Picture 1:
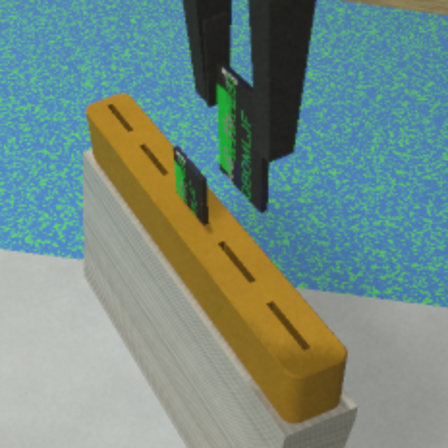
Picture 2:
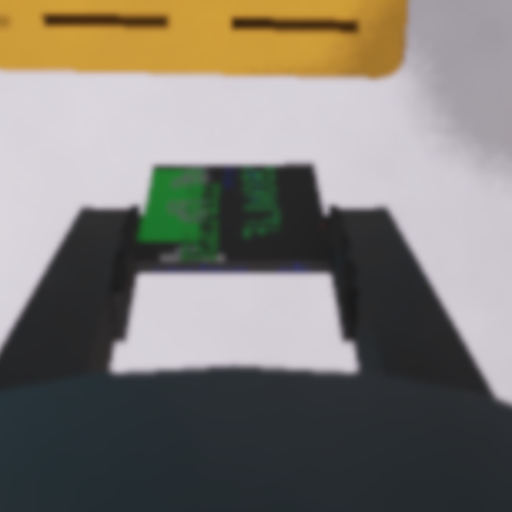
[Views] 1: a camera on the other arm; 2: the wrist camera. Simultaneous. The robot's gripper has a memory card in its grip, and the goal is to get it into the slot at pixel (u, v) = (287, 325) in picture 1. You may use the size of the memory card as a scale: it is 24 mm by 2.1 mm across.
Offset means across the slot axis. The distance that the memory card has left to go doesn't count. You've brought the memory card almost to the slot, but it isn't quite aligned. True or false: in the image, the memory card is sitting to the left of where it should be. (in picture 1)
True
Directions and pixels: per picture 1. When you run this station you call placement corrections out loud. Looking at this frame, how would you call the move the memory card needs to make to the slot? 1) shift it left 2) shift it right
2
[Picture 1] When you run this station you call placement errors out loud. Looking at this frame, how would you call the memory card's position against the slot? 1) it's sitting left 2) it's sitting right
1
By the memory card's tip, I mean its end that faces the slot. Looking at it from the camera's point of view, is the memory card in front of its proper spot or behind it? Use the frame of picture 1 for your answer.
behind
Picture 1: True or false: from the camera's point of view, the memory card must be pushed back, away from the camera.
False
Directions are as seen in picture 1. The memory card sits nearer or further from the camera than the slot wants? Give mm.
Further, 5 mm.
